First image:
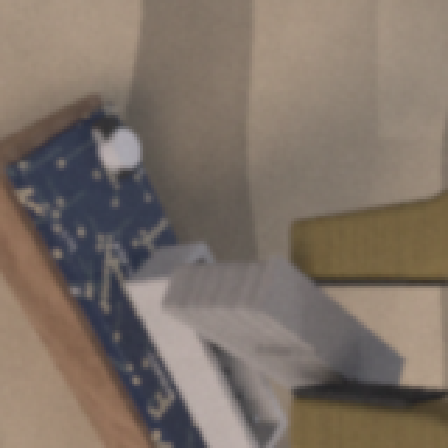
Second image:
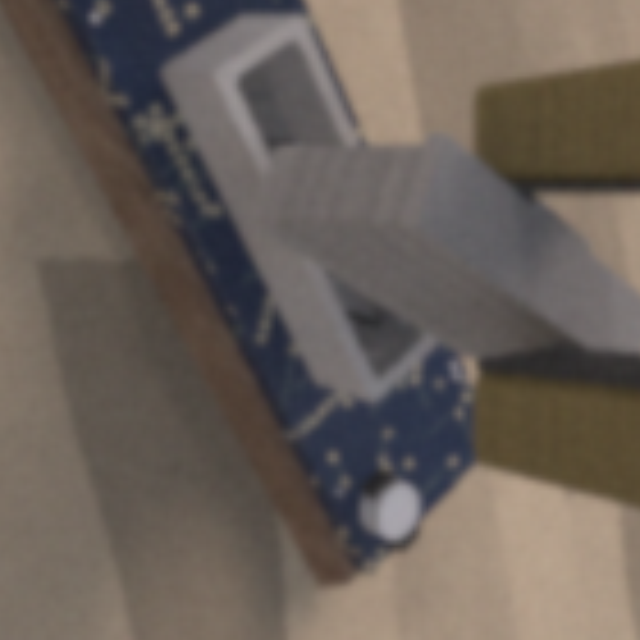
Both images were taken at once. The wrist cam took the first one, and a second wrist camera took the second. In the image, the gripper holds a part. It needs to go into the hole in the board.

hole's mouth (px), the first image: (233, 357)
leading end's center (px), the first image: (238, 332)
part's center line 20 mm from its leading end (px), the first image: (330, 337)
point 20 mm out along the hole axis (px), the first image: (329, 353)
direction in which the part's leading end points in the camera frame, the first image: [-0.78, 0.00, 0.63]
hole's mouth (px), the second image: (338, 217)
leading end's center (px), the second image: (380, 262)
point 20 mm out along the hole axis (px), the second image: (467, 239)
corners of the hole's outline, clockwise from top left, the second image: (232, 79), (296, 35), (428, 334), (376, 383)
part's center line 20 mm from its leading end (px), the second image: (530, 269)
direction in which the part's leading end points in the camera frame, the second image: [-0.78, 0.00, 0.63]
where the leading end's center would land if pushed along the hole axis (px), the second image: (358, 257)
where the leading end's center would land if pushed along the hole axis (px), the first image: (221, 333)
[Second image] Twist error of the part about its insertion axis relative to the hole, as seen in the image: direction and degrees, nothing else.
counterclockwise 30.6°
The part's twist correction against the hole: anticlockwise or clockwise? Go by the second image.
The twist correction is clockwise.
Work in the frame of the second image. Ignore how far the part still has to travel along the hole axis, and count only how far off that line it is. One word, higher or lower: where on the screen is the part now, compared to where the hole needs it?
lower
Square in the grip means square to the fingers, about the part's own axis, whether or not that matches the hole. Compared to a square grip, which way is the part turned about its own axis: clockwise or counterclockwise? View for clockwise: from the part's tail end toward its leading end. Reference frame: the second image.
clockwise
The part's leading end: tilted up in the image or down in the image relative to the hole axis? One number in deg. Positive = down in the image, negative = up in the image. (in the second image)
6.3
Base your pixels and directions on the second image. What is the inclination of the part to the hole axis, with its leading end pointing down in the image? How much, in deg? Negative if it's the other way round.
6.3
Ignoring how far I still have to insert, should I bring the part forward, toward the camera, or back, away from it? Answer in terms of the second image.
I should bring it forward.
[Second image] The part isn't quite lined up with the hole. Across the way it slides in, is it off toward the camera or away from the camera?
away
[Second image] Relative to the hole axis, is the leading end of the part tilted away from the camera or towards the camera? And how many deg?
towards, 6.1°
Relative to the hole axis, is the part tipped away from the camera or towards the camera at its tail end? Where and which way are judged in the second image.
away
